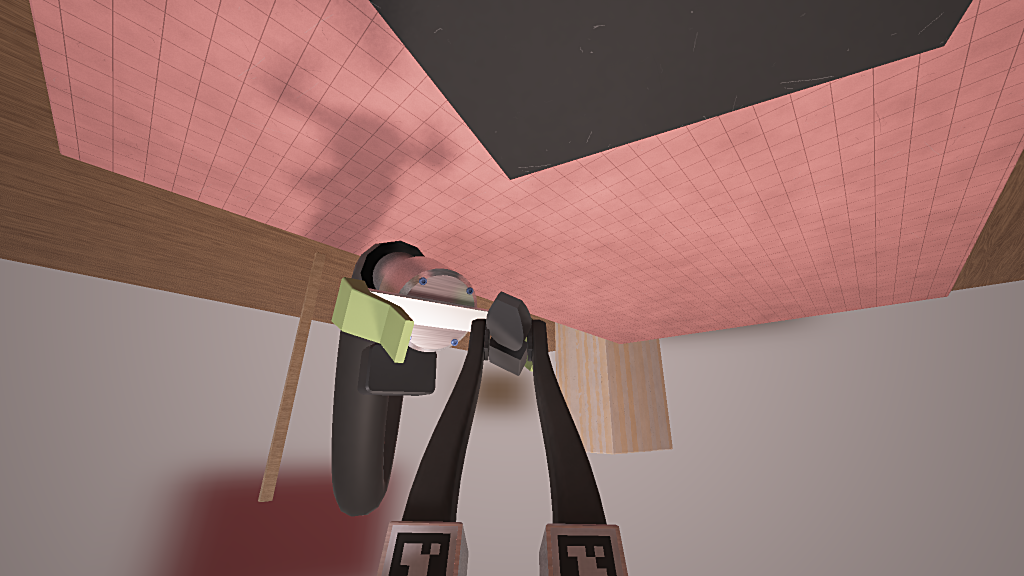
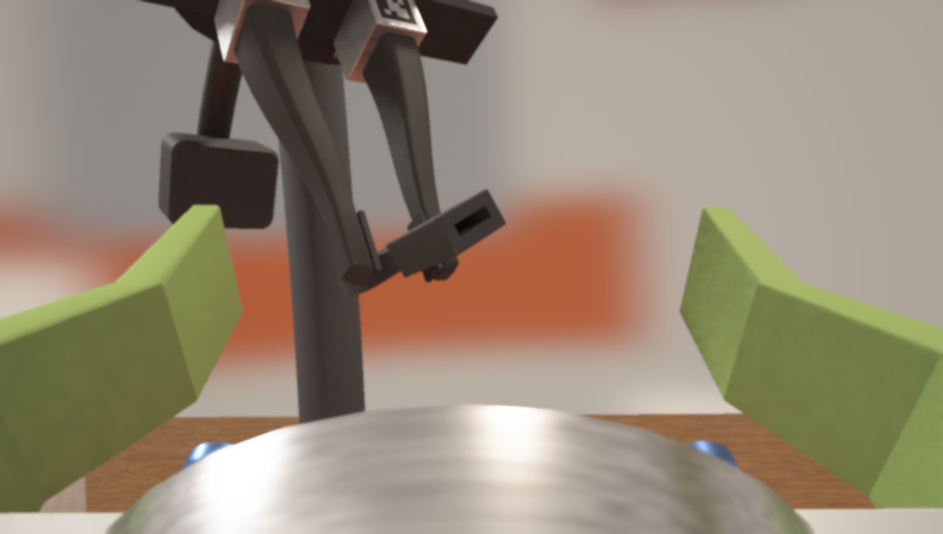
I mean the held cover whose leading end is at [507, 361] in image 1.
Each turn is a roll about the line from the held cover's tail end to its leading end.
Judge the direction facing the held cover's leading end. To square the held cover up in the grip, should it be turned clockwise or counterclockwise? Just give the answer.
Clockwise
